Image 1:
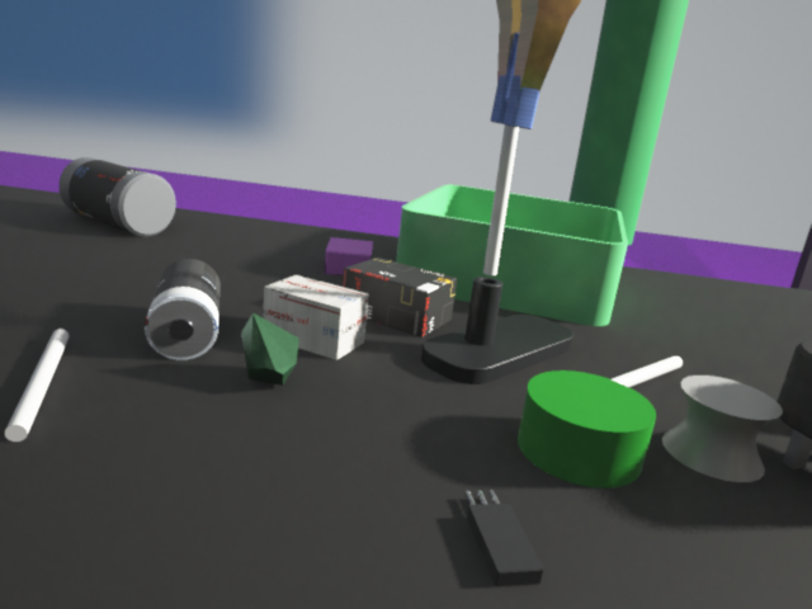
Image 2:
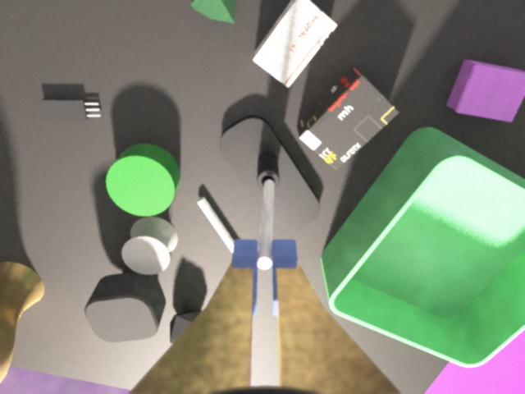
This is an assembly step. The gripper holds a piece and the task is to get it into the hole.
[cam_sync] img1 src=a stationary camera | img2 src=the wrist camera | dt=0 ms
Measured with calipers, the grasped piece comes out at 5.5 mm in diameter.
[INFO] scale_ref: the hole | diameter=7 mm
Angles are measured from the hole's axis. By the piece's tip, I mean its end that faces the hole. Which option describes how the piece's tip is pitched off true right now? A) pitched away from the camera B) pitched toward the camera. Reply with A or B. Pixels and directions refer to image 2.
A
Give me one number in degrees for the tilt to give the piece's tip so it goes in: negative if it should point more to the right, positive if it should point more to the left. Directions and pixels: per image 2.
+2.0°
